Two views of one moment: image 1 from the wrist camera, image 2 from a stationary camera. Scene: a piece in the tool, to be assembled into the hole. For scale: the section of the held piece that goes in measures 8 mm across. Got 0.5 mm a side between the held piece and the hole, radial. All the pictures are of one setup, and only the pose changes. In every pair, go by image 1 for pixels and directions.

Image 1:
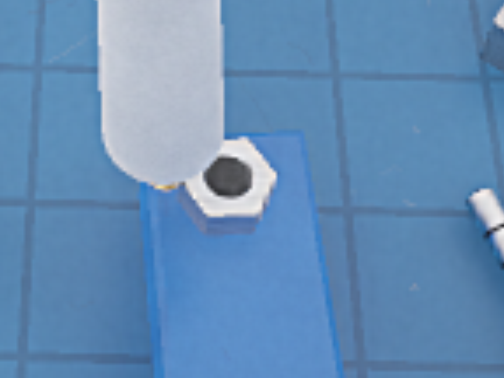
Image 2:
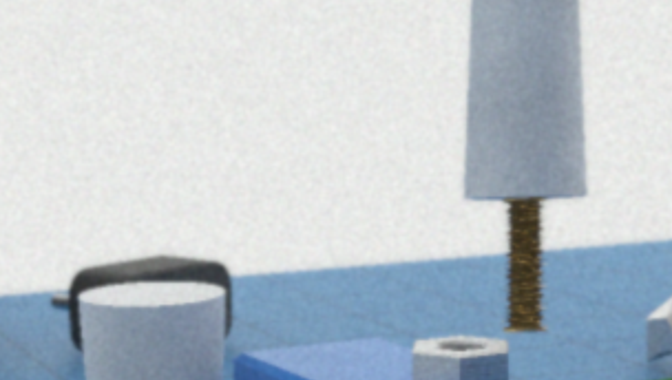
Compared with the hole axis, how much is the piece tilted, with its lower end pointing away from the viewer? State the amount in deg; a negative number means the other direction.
9
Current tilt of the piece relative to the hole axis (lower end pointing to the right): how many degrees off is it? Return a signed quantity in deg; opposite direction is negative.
2
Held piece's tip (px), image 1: (164, 171)
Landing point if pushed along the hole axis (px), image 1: (164, 174)

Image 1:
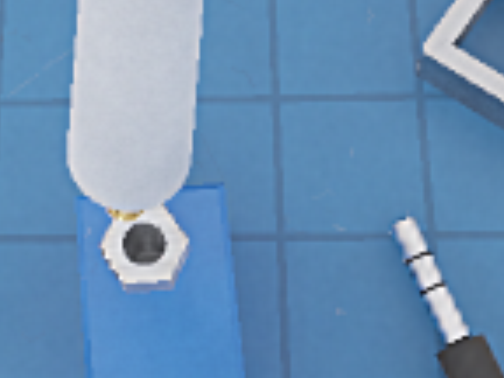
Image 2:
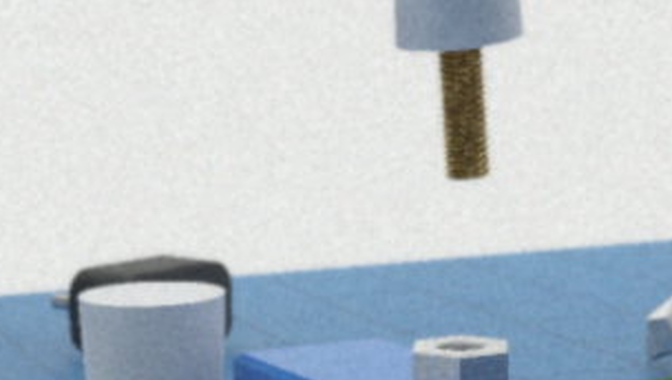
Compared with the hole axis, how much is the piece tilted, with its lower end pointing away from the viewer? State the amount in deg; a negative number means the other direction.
-3
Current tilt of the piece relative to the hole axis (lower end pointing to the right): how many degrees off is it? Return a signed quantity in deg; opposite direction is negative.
-7
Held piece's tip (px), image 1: (125, 202)
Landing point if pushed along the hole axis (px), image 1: (136, 243)

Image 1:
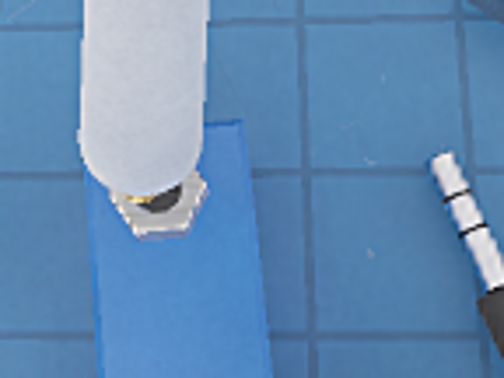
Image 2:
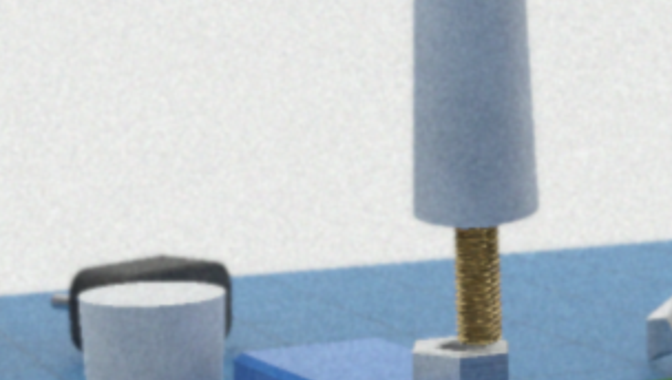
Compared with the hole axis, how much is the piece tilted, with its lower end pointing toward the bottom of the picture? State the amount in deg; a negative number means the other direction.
8
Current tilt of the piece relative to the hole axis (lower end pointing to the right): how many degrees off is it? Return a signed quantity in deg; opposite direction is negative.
-6
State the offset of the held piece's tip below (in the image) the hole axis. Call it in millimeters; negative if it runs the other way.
-1
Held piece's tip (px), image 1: (138, 183)
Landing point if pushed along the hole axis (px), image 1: (139, 185)
